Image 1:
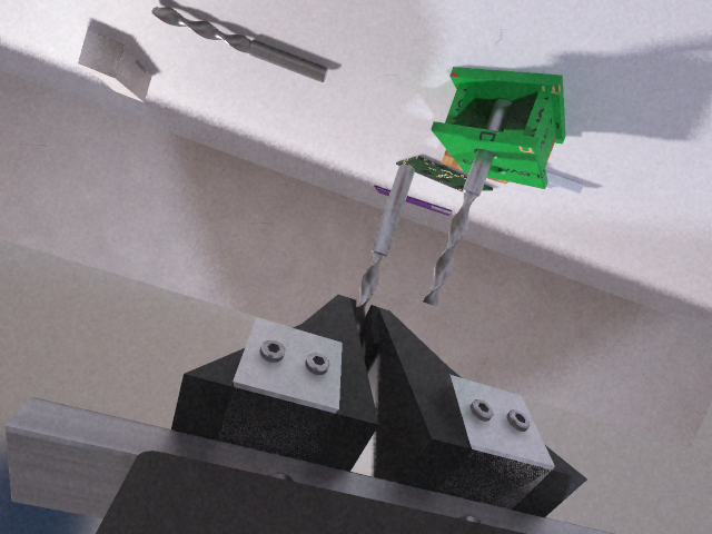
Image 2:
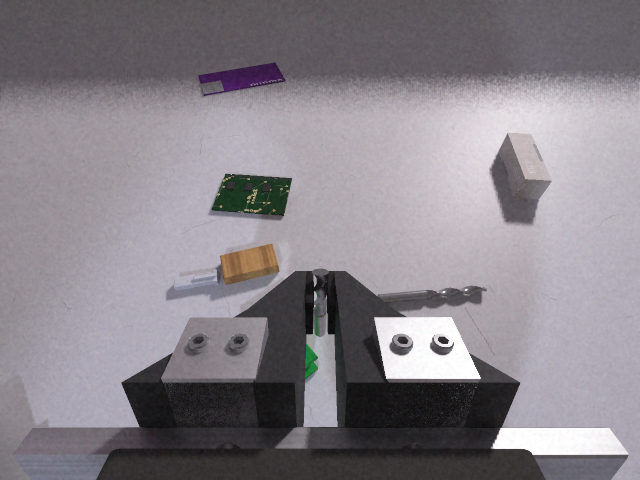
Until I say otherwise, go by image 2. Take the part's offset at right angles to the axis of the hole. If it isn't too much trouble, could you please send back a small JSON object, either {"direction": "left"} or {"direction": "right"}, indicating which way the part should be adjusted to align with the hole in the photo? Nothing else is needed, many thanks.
{"direction": "left"}
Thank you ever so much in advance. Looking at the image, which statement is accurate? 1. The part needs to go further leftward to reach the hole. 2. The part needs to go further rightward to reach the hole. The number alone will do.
1
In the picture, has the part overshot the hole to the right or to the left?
It has overshot to the right.
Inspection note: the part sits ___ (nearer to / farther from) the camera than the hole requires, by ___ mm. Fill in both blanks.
Nearer to, 9.8 mm
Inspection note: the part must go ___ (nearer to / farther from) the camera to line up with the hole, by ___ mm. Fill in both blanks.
Farther from, 9.8 mm
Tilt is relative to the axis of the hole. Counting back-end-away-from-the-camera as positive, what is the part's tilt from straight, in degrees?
-7 degrees
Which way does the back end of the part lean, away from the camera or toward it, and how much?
Toward the camera, 7 degrees.
